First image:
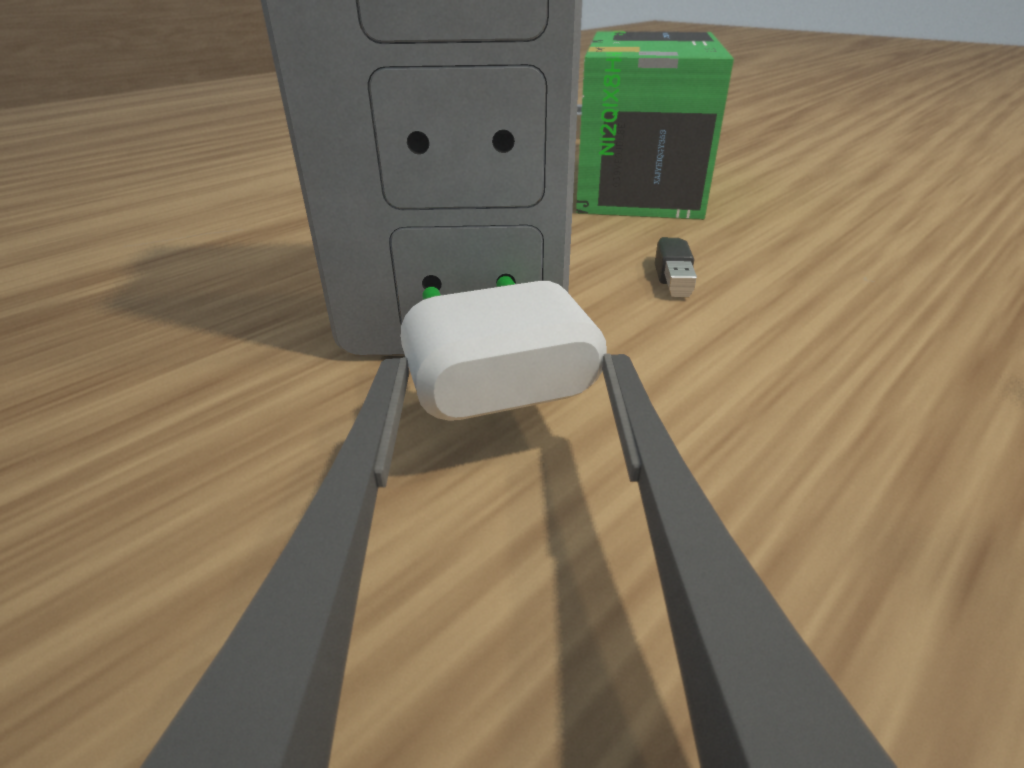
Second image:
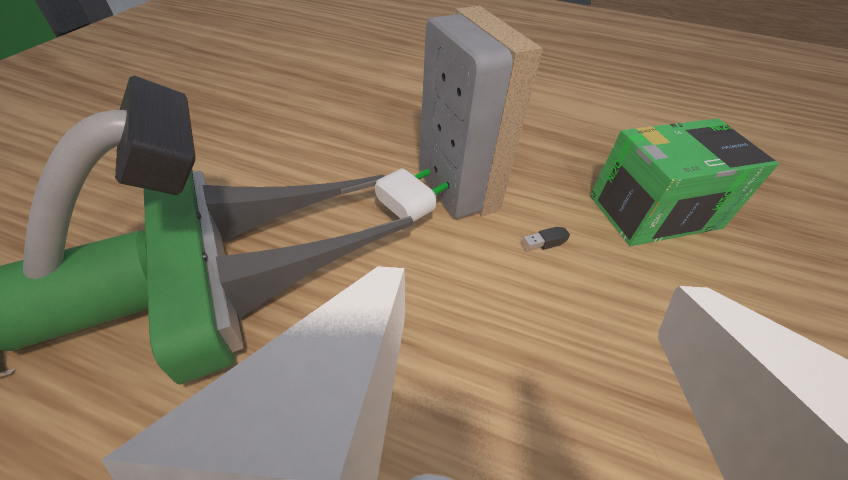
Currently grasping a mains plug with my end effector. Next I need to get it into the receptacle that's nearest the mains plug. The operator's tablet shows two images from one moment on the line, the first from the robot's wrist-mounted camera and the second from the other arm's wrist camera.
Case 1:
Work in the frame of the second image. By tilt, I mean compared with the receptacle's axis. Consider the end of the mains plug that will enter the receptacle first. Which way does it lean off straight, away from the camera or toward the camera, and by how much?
Away from the camera, 12.4°

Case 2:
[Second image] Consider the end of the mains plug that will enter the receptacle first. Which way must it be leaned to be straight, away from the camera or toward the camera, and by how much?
Toward the camera, 12.4°

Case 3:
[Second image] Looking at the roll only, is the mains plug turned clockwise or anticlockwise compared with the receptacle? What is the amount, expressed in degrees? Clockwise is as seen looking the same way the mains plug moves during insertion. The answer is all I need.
0.0°

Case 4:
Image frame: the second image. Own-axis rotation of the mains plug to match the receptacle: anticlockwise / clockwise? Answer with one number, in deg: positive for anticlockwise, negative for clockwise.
0.0

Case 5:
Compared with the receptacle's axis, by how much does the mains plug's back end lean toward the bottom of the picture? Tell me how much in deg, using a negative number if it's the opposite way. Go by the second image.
10.5

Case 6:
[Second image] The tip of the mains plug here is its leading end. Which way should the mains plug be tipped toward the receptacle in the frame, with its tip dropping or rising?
dropping
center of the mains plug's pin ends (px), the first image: (467, 288)
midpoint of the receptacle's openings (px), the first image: (468, 283)
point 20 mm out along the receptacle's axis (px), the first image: (465, 322)
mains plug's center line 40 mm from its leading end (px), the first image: (515, 373)
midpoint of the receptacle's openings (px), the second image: (441, 177)
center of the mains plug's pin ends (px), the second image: (437, 177)
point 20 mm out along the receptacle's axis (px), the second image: (416, 184)
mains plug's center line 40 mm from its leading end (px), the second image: (393, 201)
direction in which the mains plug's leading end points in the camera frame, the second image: [0.74, -0.46, 0.48]
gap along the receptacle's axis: 3 mm
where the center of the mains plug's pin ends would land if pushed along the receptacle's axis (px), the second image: (441, 176)
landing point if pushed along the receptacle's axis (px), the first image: (468, 282)

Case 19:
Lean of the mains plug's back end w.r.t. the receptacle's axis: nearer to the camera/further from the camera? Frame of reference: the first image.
nearer

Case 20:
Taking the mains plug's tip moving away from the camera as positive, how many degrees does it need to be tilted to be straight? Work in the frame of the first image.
-2.9°
